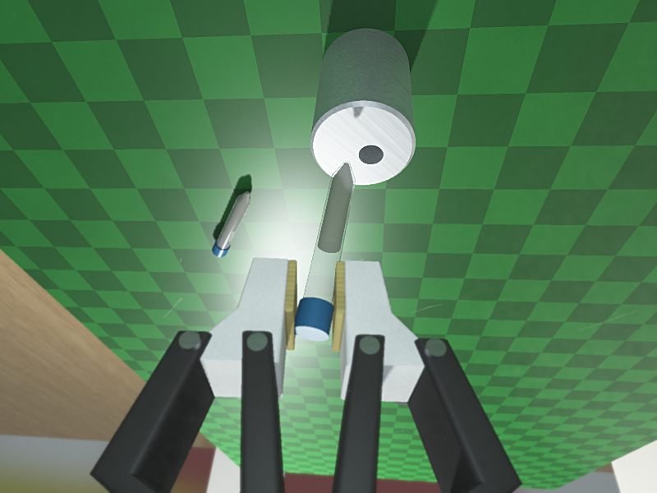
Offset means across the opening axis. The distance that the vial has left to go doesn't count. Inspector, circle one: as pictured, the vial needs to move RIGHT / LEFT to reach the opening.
Right

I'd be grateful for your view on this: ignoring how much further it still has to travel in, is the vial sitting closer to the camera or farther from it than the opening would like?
closer

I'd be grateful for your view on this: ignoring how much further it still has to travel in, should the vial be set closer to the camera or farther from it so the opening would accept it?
farther

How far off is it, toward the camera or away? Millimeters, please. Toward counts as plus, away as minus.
+3 mm

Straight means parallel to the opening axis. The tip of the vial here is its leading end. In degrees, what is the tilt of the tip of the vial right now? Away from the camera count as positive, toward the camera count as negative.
-6°

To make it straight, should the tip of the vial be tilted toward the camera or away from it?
The tip should be tilted 6° away from the camera.

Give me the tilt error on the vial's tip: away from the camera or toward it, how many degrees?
Toward the camera, 6°

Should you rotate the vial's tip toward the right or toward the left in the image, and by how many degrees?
Toward the left, 6°

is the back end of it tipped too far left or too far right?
left

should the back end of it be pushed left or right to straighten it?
right
